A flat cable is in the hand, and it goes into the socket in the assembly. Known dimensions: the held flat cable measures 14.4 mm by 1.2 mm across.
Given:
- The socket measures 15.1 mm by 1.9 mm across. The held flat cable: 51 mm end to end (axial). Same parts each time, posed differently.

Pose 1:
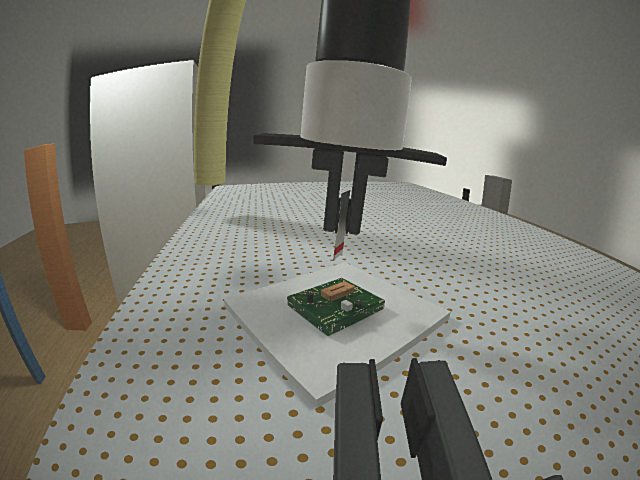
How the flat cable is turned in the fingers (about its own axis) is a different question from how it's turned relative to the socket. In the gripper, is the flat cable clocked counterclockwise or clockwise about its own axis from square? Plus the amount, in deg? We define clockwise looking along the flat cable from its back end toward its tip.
clockwise, 24.9 degrees
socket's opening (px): (338, 288)
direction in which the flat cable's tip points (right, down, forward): [-0.09, 0.91, 0.41]

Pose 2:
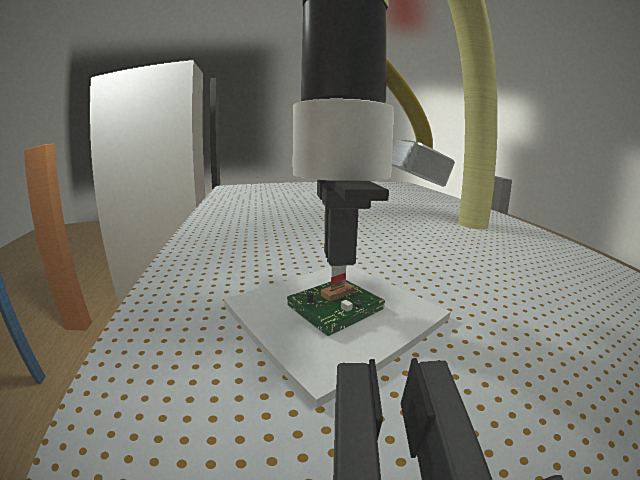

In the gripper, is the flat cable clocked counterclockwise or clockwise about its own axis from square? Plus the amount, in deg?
counterclockwise, 30.1 degrees
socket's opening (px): (338, 288)
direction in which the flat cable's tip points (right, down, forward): [-0.01, 0.95, 0.32]
